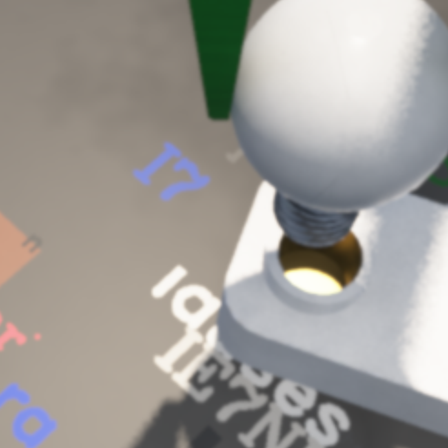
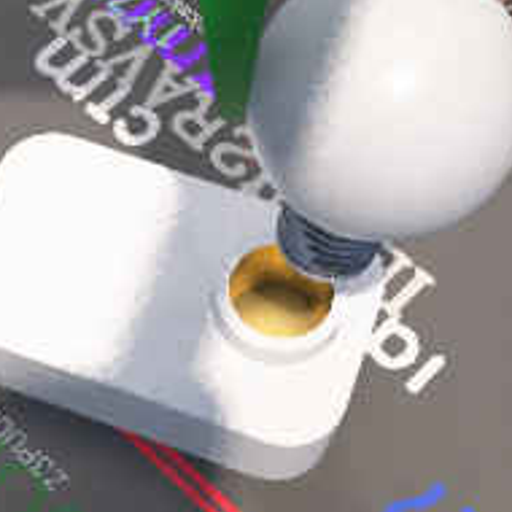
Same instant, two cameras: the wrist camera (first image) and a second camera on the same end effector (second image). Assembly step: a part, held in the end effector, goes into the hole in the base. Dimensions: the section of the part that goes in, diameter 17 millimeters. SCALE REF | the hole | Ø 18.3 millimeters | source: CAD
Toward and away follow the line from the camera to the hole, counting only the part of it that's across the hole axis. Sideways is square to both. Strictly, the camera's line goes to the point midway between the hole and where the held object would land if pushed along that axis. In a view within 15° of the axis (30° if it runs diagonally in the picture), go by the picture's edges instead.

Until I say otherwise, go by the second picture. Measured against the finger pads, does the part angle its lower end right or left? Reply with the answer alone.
left

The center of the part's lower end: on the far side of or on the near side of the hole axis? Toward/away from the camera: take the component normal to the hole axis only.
far side

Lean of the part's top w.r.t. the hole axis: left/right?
right

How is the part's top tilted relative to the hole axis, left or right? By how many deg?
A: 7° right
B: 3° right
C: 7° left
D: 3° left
B
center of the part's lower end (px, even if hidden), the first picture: (314, 210)
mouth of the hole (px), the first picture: (320, 253)
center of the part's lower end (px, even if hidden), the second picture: (325, 237)
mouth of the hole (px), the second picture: (281, 290)
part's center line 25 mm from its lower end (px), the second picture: (362, 155)
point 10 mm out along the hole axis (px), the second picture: (289, 264)
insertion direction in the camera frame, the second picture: [-0.02, 0.38, 0.93]
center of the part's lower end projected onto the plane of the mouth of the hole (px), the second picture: (307, 290)
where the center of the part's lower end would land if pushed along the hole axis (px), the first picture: (298, 253)

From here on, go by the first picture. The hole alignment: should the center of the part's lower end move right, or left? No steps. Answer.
right
